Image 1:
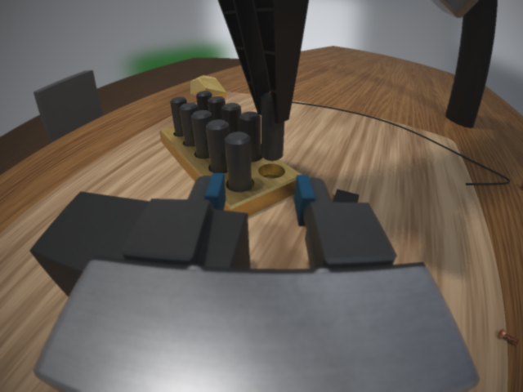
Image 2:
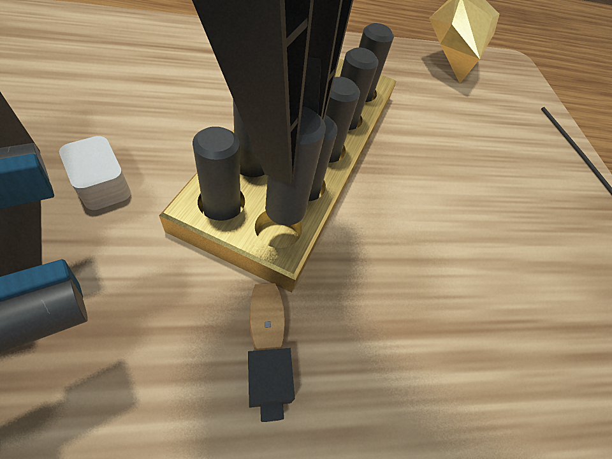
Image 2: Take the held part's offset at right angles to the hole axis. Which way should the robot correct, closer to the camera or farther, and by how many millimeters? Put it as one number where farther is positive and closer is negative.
-1.2 mm

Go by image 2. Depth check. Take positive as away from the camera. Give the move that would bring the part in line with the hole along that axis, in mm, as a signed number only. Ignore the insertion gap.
-1.2

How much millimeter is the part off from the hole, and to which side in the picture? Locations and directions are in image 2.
1.7 mm to the right

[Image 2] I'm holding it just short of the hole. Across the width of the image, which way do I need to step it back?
To the left.

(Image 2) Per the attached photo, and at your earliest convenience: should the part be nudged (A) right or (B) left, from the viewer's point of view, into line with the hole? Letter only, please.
B
